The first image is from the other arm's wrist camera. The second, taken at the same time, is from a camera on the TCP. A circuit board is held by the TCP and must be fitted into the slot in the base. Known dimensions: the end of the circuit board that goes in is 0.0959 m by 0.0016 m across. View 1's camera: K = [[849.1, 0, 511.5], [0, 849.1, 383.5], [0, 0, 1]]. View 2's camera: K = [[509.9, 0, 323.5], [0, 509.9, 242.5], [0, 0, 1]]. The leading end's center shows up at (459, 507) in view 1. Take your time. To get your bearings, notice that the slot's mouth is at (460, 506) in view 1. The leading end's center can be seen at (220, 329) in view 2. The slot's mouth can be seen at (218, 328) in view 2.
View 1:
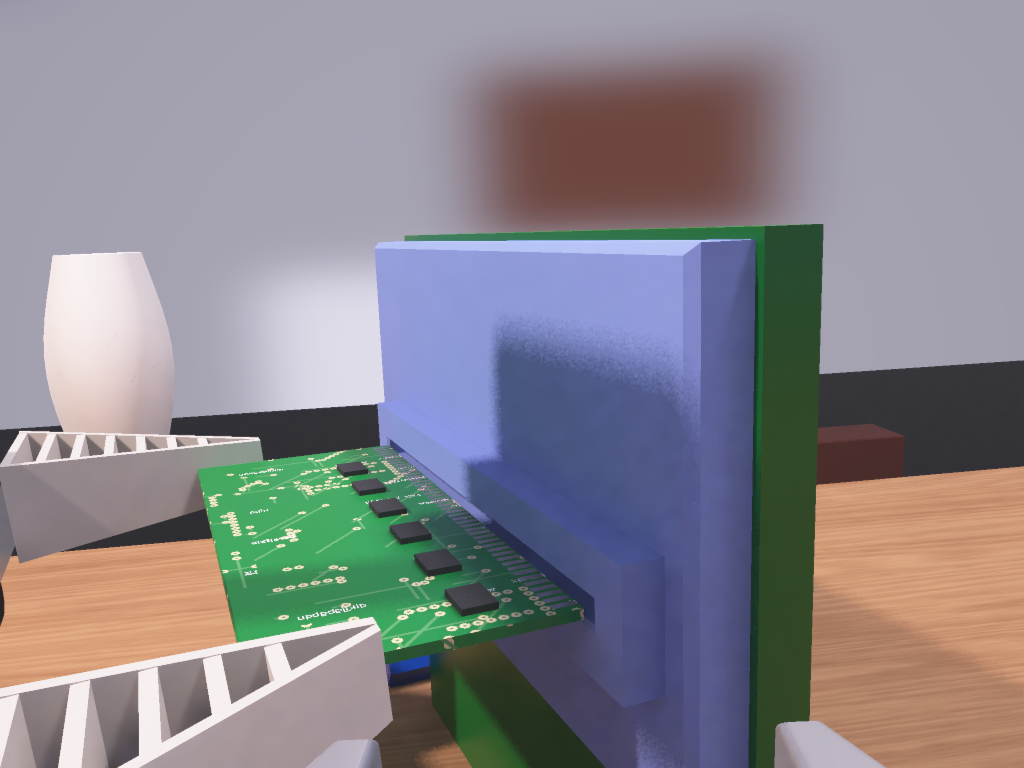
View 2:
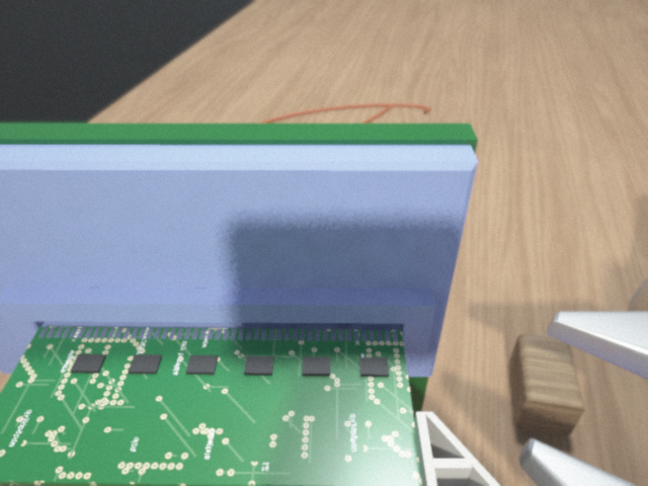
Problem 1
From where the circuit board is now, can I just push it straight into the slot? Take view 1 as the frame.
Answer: Yes. It's lined up and straight, so guide it straight in.
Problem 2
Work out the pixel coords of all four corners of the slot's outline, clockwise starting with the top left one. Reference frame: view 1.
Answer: (388, 439), (590, 598), (590, 625), (389, 455)
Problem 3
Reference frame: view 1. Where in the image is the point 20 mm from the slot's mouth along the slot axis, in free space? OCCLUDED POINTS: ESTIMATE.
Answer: (350, 525)
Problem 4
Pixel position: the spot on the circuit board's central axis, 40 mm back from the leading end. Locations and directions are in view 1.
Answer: (224, 544)
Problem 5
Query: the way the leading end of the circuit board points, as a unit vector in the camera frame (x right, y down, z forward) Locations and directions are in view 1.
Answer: [0.92, -0.10, 0.38]
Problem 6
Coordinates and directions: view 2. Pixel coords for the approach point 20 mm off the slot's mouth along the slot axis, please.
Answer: (204, 393)
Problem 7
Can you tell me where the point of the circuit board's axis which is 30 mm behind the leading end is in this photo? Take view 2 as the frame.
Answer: (196, 433)
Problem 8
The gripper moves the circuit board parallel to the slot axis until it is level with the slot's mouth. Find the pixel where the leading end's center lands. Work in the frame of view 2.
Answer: (220, 328)
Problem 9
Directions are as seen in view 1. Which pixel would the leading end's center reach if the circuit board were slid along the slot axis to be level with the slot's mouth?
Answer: (461, 506)
